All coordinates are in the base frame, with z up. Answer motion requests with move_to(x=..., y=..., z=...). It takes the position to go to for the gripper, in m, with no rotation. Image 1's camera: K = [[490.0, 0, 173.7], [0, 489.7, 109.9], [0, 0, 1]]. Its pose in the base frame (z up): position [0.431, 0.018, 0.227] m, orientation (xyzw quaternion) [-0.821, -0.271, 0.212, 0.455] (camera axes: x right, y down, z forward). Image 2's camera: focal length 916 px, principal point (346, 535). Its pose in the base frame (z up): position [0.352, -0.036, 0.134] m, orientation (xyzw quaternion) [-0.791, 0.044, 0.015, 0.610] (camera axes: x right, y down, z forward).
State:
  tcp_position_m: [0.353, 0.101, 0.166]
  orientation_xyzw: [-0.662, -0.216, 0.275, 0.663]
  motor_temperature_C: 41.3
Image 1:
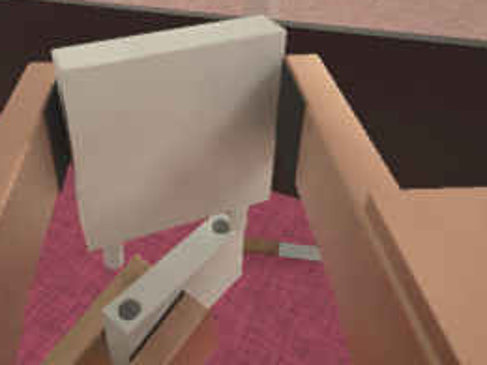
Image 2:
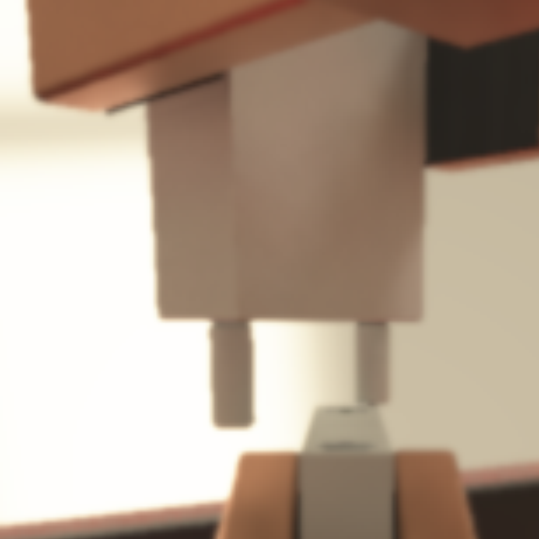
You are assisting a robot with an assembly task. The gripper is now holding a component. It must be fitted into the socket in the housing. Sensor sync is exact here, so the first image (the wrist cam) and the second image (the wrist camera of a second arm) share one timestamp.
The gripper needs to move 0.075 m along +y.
move_to(x=0.353, y=0.176, z=0.166)
